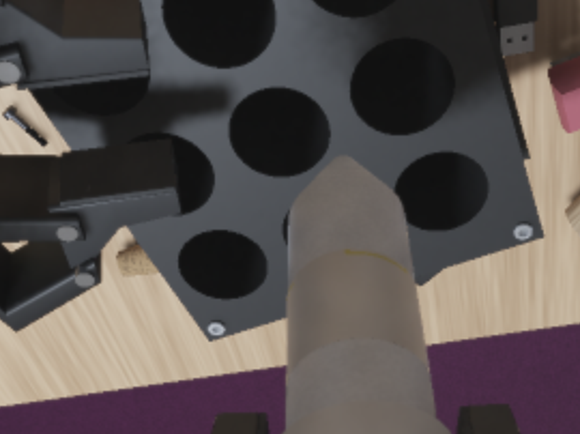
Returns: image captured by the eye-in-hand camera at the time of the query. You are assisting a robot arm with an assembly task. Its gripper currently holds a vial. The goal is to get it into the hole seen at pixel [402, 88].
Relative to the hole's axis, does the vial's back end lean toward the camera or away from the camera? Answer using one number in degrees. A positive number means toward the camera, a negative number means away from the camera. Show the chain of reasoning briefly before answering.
If it were straight, the vial would be seen about 33° from end-on
It's seen about 32° from end-on
Its back end leans 33 - 32 = 1° toward the camera, so its tip points away from the camera
So: 1

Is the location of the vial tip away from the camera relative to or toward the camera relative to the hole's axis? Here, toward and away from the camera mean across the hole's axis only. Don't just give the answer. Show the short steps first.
Tip at [342, 167], hole at [402, 88]
Gap along the axis ≈ 25.9 mm
Pushed straight in, it lands at [340, 111]
Its miss has a component of 14.9 px away from the camera
Scale that way ≈ 3.59 px/mm
Offset = 14.9 / 3.59 = 4.2 mm
So: away

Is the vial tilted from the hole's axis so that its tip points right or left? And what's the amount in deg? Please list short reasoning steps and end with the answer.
Tip at [342, 167]
50 mm back along its center line: [352, 306]
If it were straight, that would be at [349, 310]
The difference has a component of 3.4 px right
At about 5.15 px/mm, that's 3.4 / 5.15 = 0.7 mm
Its back end leans asin(0.7 / 50) = 1° that way, so its tip points left
So: 1 degree left

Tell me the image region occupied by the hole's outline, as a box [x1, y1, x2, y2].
[349, 37, 454, 135]

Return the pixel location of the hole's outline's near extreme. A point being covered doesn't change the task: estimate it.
[398, 38]

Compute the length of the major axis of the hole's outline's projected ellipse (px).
106

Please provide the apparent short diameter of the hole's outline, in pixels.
96

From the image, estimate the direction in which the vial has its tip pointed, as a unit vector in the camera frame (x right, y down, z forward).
[-0.05, -0.70, 0.72]

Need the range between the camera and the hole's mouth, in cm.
22.5 cm

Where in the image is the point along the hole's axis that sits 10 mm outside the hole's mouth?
[405, 109]

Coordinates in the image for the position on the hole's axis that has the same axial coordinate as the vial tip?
[410, 144]
